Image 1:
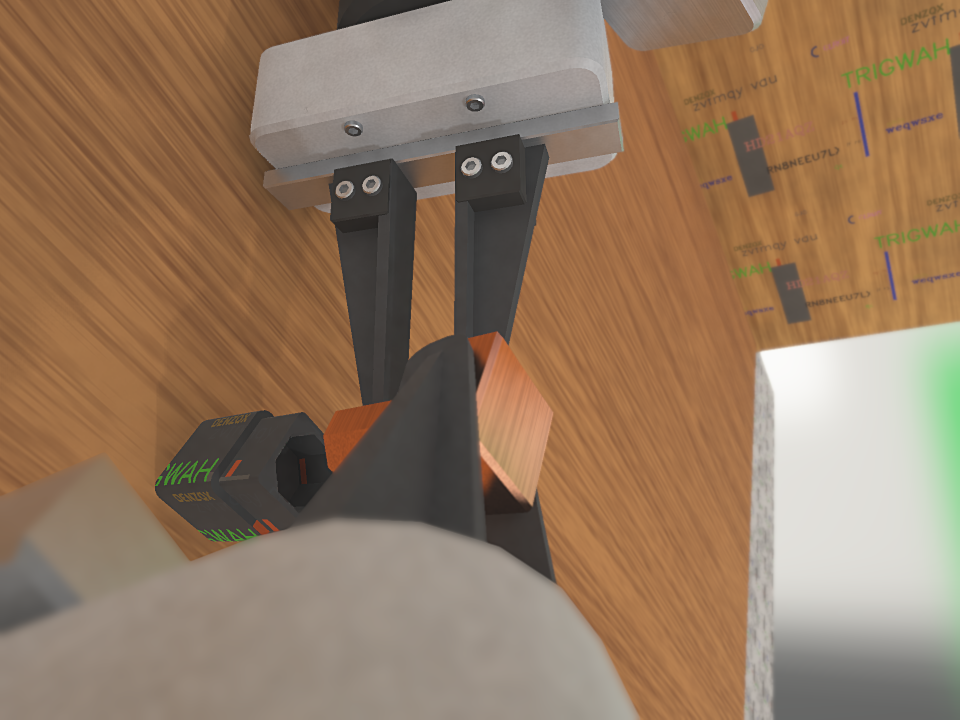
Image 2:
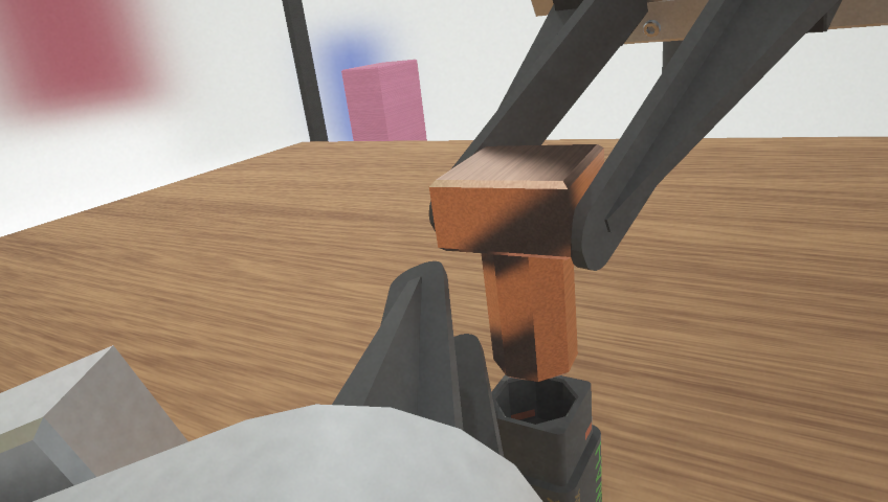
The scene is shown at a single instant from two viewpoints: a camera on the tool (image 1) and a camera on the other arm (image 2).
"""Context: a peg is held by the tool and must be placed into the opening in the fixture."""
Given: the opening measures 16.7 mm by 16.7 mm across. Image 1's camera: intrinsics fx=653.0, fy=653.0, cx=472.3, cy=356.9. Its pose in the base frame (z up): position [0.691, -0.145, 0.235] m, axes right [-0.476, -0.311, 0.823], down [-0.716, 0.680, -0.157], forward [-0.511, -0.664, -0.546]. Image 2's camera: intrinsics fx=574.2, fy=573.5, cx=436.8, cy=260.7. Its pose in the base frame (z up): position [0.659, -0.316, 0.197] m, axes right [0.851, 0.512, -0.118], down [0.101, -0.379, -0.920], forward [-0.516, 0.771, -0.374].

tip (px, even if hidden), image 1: (348, 446)
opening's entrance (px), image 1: (307, 471)
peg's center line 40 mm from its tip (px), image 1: (503, 423)
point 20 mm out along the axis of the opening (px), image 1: (371, 465)
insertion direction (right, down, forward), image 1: [-0.82, 0.16, 0.55]
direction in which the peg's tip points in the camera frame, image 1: [-0.83, 0.18, 0.52]
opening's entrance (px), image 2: (535, 397)
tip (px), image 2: (535, 360)
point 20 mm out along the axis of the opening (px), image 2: (530, 319)
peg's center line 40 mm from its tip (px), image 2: (520, 177)
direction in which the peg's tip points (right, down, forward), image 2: [0.14, 0.91, 0.40]
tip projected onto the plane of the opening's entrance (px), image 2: (538, 409)
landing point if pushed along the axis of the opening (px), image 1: (309, 450)
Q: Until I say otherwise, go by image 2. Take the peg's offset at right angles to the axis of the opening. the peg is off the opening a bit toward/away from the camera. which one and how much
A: toward, 5 mm
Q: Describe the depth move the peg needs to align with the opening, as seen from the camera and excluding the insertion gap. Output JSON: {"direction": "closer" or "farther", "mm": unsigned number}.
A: {"direction": "farther", "mm": 5}
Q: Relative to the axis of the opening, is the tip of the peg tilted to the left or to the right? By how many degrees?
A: right, 1°
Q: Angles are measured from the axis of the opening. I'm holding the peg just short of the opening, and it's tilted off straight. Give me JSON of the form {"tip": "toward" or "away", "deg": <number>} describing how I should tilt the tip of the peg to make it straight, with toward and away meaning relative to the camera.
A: {"tip": "toward", "deg": 2}
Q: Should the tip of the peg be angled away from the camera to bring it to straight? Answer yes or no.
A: no
